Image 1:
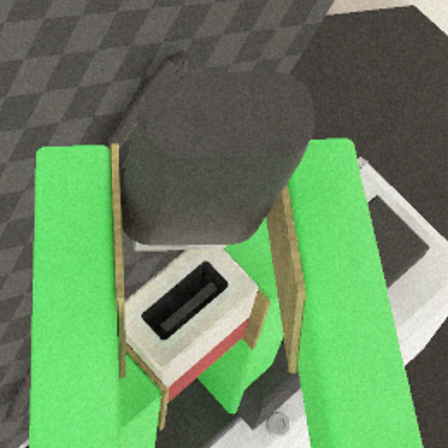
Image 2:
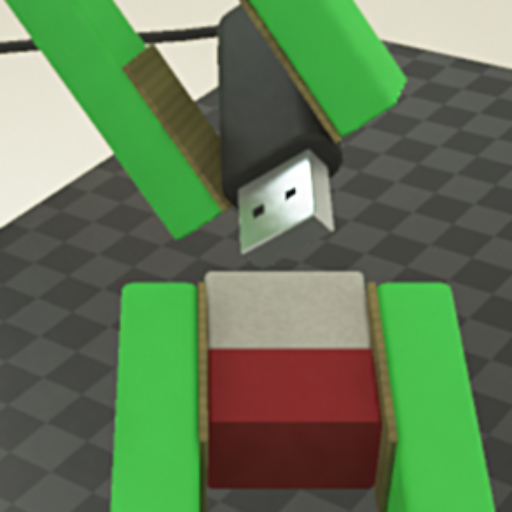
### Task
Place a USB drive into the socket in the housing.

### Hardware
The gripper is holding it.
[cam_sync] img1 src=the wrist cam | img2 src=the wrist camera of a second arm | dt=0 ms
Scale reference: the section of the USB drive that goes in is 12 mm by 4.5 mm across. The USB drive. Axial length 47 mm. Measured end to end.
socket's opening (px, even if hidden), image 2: [282, 303]

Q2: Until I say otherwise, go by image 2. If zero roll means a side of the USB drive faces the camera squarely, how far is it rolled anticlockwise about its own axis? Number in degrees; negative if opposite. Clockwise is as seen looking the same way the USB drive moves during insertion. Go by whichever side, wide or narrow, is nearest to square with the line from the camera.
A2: -33
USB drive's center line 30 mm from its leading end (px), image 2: [275, 89]
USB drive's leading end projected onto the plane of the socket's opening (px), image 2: [293, 328]

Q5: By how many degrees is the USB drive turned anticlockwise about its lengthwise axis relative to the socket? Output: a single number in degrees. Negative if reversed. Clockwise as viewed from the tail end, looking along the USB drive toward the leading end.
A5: -39
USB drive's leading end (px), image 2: [287, 242]
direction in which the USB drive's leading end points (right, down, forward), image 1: [-0.08, 0.32, 0.94]

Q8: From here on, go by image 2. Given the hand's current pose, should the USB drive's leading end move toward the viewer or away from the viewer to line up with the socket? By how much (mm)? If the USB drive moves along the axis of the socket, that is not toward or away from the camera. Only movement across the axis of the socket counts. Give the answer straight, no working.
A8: toward, 4.2 mm

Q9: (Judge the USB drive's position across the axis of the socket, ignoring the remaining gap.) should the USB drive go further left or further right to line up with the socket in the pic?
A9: further left
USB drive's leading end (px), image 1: [178, 233]

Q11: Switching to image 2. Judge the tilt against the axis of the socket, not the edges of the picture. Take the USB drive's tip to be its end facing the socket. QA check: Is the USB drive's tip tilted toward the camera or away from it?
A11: The tip is tilted 7° away from the camera.

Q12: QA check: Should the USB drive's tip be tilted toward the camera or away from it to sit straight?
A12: The tip should be tilted 7° toward the camera.
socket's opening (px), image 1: [185, 300]
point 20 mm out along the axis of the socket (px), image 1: [192, 253]
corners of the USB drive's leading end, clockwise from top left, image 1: [132, 217], [223, 216], [225, 250], [133, 251]
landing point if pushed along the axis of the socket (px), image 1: [174, 272]

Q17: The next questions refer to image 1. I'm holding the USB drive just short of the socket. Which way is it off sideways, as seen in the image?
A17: Left.

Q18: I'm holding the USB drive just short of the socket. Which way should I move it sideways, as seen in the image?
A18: Right.
